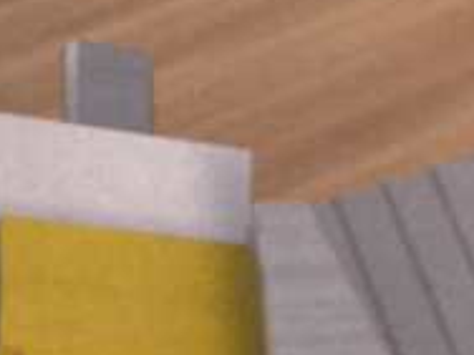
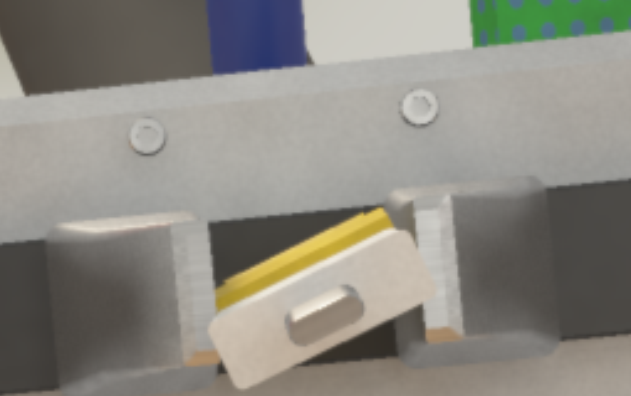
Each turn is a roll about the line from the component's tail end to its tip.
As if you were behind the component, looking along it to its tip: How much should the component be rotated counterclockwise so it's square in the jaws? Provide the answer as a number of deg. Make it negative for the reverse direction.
21
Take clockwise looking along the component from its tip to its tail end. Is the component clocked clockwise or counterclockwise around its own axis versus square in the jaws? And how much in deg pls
counterclockwise, 21 degrees
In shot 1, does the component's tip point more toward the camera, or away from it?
away
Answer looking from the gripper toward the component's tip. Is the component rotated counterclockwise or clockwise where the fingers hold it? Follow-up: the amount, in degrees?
clockwise, 21 degrees
